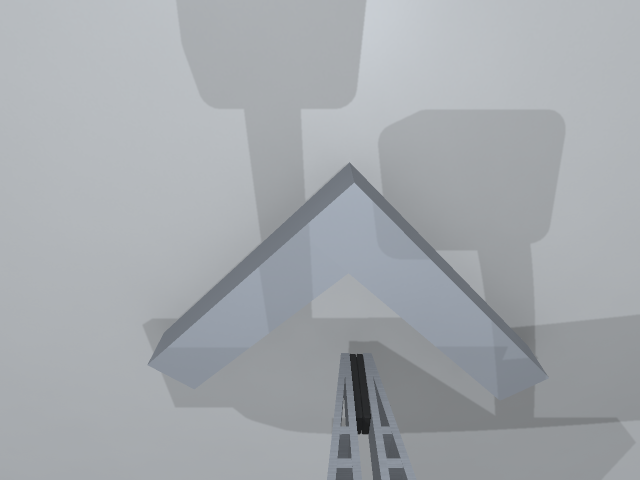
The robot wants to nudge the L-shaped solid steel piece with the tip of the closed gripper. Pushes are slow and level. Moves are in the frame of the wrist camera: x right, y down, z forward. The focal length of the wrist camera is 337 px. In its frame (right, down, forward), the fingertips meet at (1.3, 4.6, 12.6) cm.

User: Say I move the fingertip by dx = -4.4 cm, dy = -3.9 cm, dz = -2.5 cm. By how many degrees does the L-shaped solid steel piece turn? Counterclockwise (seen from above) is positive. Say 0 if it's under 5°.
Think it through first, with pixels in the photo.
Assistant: The push goes from (355, 362) to (216, 260).
In the photo, it goes mostly left.
The center of mass is at (353, 303). Projected to the push's height, it's at (354, 309).
The push's line passes below the center of mass.
Pushing left, below the center of mass, turns it clockwise.
Answer: -18

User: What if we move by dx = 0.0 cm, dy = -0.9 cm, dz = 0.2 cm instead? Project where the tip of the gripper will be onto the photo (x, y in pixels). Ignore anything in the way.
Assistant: (354, 336)
